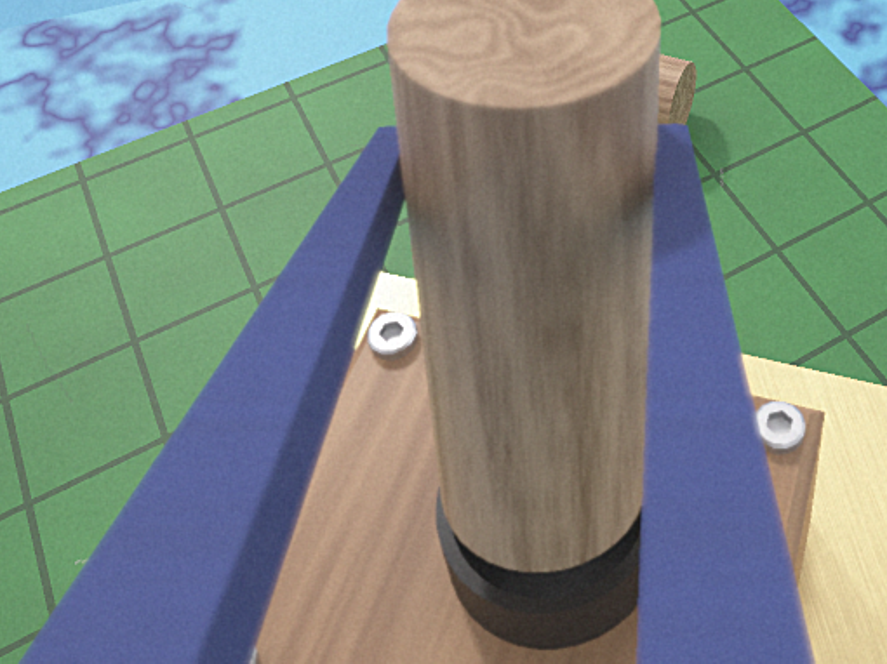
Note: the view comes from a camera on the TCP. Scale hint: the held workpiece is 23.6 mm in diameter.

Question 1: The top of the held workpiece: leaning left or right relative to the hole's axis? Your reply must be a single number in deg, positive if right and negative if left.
4
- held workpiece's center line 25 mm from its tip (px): [538, 326]
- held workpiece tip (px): [544, 476]
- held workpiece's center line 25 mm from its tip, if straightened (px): [525, 355]
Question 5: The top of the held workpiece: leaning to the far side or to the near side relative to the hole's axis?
far side
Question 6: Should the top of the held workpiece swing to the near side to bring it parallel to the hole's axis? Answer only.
yes
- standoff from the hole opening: 9 mm
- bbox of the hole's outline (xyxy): [449, 407, 647, 597]
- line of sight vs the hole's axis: 27 degrees
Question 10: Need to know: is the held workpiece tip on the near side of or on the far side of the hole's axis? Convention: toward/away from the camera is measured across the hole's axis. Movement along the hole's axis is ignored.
near side
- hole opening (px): [549, 496]
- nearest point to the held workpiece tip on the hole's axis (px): [543, 461]
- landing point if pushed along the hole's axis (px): [550, 511]
